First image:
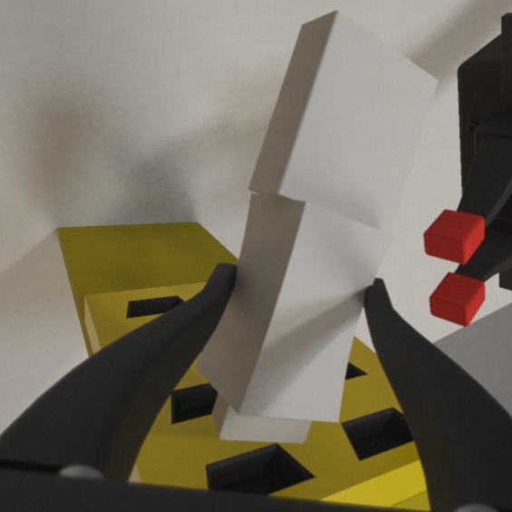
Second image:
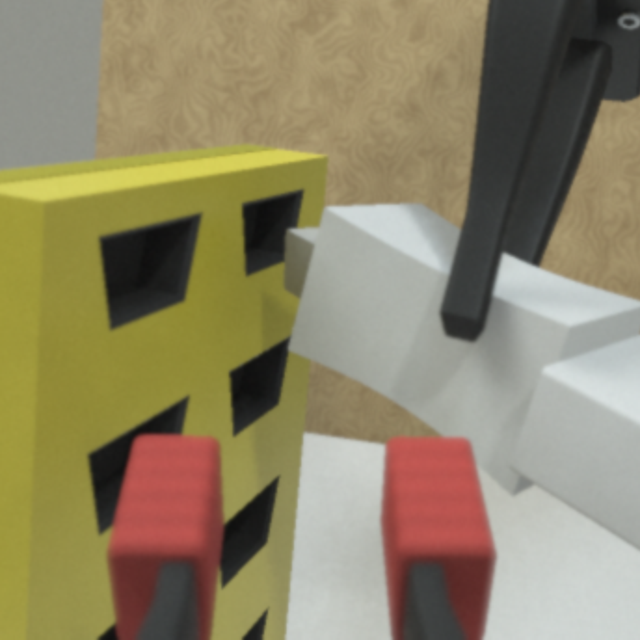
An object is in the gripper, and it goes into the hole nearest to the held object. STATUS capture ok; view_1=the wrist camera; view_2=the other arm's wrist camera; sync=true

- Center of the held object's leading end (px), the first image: (252, 430)
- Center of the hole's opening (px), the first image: (254, 473)
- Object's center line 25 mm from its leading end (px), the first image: (284, 329)
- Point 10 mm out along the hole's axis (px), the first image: (258, 438)
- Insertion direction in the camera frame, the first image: [-0.12, 0.96, 0.27]
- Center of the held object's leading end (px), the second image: (321, 254)
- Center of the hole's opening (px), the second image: (272, 231)
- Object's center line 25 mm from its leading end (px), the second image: (427, 310)
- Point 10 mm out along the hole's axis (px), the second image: (320, 239)
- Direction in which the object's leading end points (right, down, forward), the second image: [-0.70, -0.33, 0.63]
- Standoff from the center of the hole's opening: 10.3 mm
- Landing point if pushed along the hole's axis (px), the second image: (271, 245)
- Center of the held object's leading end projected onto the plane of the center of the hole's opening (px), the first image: (248, 465)
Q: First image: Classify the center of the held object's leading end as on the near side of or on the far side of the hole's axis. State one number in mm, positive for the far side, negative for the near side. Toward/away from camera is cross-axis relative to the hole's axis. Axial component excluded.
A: 2.3
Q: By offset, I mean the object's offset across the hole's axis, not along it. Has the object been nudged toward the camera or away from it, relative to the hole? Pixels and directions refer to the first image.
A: Away from it
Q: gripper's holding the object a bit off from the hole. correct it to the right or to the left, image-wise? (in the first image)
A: to the right
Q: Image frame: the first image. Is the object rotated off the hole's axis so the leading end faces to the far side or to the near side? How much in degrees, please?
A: 19° to the near side
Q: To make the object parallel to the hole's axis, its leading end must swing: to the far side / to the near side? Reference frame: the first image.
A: Far side
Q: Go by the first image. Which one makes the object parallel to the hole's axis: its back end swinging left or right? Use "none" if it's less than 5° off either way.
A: Left
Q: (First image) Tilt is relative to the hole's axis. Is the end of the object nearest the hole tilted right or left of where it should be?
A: left
